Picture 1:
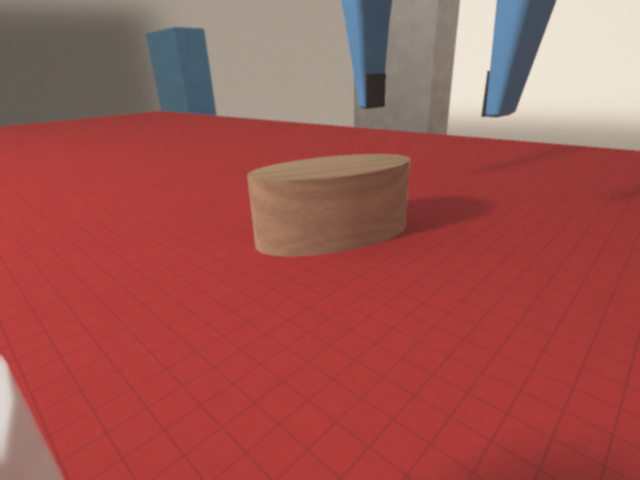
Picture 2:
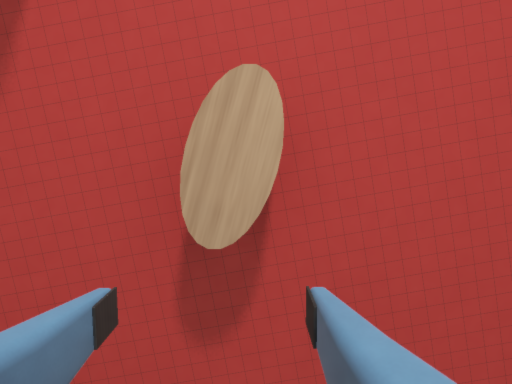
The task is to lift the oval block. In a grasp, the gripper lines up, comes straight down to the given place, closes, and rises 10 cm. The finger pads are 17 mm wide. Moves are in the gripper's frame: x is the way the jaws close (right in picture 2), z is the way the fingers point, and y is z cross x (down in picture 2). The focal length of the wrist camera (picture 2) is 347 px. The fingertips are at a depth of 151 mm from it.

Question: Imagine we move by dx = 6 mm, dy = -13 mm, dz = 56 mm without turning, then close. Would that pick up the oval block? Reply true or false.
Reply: false

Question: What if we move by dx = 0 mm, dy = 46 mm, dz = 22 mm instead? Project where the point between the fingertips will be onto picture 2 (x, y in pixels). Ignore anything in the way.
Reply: [219, 373]

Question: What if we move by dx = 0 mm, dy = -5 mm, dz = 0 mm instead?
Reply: [211, 294]
